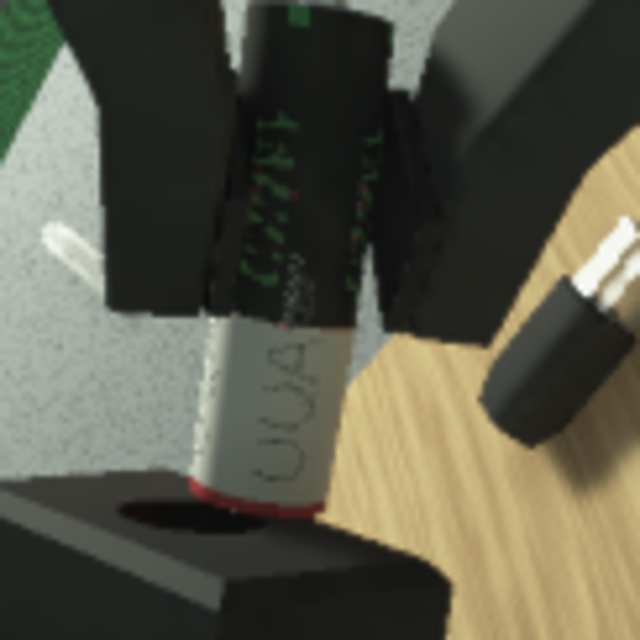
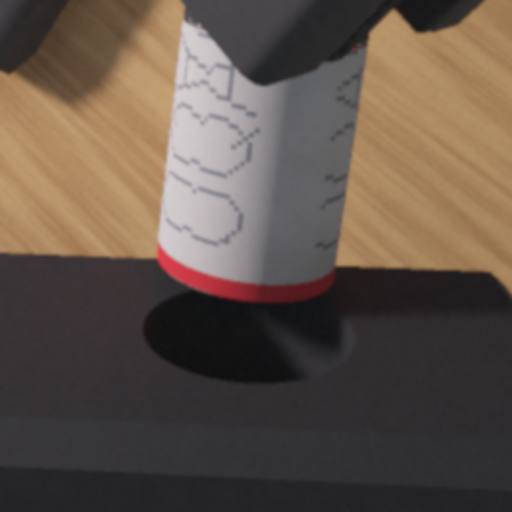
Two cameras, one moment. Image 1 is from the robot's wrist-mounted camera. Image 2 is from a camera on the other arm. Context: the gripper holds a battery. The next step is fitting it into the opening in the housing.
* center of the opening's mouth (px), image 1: (192, 515)
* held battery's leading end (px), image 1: (258, 499)
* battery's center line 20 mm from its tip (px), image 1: (285, 308)
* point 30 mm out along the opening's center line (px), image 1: (213, 212)
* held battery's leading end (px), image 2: (244, 266)
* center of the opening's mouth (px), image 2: (248, 329)
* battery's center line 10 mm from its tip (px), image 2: (259, 147)
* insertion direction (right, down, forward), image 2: [-0.02, 0.99, 0.17]
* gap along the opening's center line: 1.2 mm
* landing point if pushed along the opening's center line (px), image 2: (244, 280)
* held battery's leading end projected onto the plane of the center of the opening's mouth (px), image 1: (257, 510)

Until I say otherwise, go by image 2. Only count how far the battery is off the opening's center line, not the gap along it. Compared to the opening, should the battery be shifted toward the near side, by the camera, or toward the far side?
Toward the near side, 8.5 mm.

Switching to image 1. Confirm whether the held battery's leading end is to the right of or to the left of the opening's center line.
right

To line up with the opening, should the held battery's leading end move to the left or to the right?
left
